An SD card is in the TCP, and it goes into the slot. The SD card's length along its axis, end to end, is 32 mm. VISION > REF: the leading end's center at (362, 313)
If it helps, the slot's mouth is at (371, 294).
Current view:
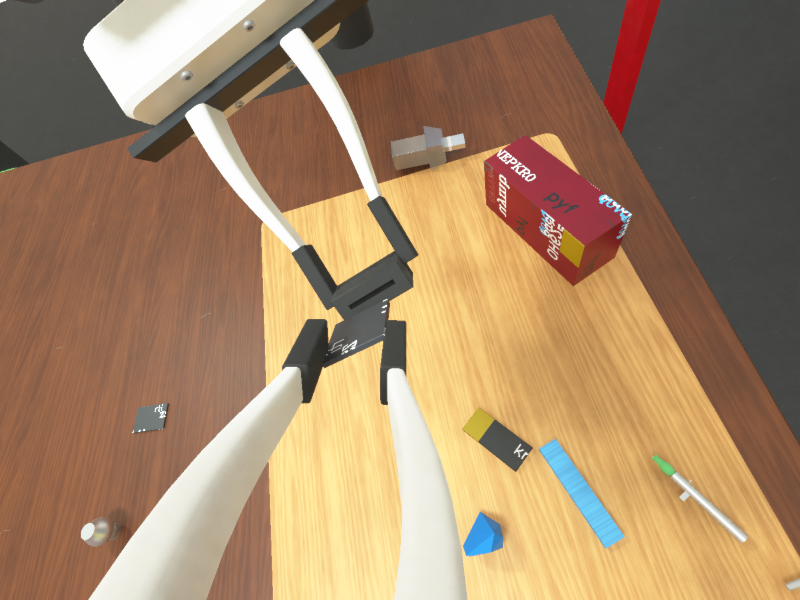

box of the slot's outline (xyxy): [348, 279, 395, 309]
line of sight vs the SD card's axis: 24°
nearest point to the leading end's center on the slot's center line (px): (367, 316)
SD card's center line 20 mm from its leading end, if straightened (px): (357, 335)
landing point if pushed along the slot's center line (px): (367, 292)
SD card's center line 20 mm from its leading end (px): (357, 335)
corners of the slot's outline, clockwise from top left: (348, 305), (392, 279), (395, 283), (351, 309)
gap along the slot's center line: 24.8 mm
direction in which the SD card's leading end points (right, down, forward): [0.01, -0.36, 0.93]

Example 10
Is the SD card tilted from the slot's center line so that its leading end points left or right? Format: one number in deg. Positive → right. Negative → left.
0

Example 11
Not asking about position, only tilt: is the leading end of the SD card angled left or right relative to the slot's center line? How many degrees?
0°

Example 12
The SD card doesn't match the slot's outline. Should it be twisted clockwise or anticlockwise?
anticlockwise

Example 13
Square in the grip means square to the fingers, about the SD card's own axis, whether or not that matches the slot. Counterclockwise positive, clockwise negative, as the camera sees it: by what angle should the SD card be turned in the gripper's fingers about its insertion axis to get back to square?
-29°

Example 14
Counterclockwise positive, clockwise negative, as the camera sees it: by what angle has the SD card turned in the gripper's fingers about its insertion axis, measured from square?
29°
